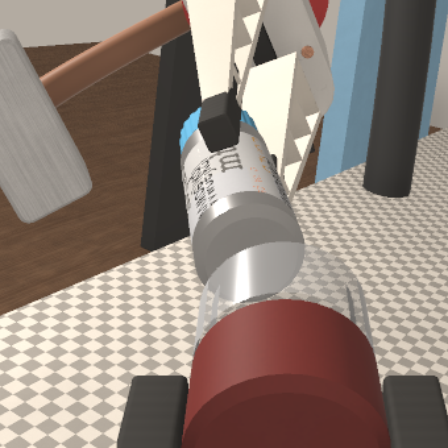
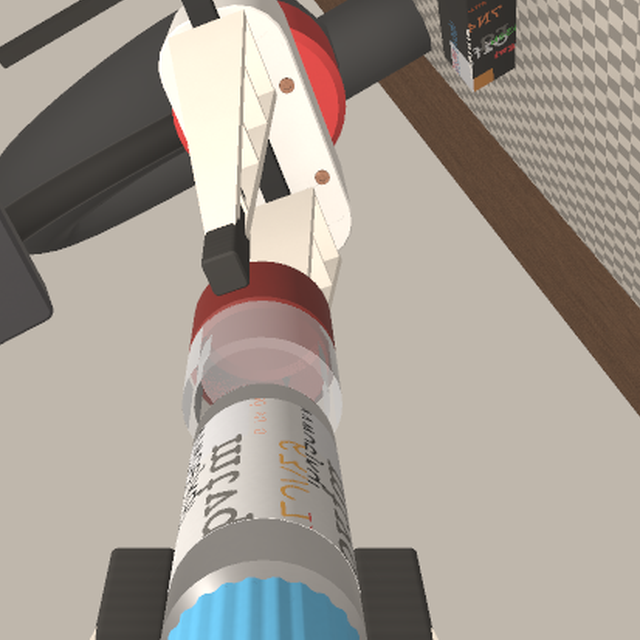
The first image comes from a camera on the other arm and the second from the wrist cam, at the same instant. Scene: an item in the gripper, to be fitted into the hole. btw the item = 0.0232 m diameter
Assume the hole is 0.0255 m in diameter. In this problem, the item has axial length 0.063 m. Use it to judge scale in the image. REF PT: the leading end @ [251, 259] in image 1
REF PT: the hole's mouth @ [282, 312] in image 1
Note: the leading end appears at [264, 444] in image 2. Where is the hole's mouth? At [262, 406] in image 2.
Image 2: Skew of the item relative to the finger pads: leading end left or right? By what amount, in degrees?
0°
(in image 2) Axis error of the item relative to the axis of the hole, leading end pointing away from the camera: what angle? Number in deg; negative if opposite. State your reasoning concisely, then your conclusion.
Leading end at [264, 444]
30 mm back along its center line: [264, 554]
If it were straight, that would be at [264, 588]
The difference has a component of 31.7 px closer to the camera
At about 5.87 px/mm, that's 31.7 / 5.87 = 5.4 mm
Its rear end leans asin(5.4 / 30) = 10° that way, so its leading end points farther from the camera
So: 10
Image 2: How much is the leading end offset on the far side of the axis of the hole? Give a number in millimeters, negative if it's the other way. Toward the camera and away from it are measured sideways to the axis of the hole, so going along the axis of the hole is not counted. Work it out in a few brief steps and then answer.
Image 2: leading end at [264, 444], hole at [262, 406]
Image 1: leading end at [251, 259], hole at [282, 312]
Let g be the gap along the axis, d the offset away from image 2's camera, and s the offset to the right in image 2
s ≈ 0.4 mm
In image 2 it looks 6.0 mm out along the axis: 0.58 g + 0.81 d = 6.0
In image 1 it looks -6.1 mm across the axis (right is positive): 0.94 d + 0.34 s = -6.1
Solving: g = 19.6 mm, d = -6.6 mm
So: -6.6
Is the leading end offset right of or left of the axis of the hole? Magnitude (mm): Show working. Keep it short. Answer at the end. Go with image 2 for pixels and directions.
Leading end at [264, 444], hole at [262, 406]
Gap along the axis ≈ 19.6 mm
Pushed straight in, it lands at [264, 376]
Its miss has a component of 2.3 px right
Scale that way ≈ 5.4 px/mm
Offset = 2.3 / 5.4 = 0.4 mm
So: 0.4 mm right
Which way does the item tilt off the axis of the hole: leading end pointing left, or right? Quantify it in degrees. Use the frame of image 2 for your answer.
0°
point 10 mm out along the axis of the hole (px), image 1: [282, 277]
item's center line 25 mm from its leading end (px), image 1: [236, 201]
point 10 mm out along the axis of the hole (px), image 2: [262, 440]
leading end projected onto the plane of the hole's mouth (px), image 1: [249, 325]
